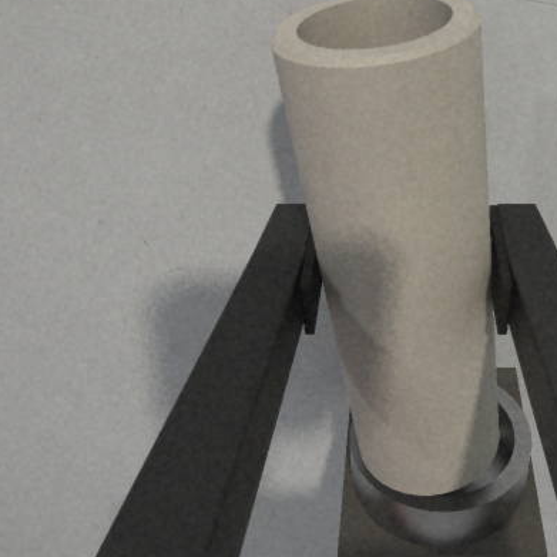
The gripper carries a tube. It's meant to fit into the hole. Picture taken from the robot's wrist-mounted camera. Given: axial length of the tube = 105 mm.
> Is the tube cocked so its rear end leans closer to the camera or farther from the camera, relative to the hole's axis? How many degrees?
closer, 1°
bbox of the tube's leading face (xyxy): [359, 383, 499, 495]
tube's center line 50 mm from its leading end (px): (408, 278)
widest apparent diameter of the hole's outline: 148 px
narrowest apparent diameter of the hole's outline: 116 px
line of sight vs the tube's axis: 40°
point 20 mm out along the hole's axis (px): (442, 377)
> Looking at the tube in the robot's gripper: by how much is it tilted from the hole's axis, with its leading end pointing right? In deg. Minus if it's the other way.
6
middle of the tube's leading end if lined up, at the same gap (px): (440, 422)
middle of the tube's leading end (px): (428, 435)
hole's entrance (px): (440, 432)
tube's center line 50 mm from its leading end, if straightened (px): (433, 276)
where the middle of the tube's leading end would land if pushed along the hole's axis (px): (428, 444)
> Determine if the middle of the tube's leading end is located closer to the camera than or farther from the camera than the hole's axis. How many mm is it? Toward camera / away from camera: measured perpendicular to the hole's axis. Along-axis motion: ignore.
closer, 4 mm
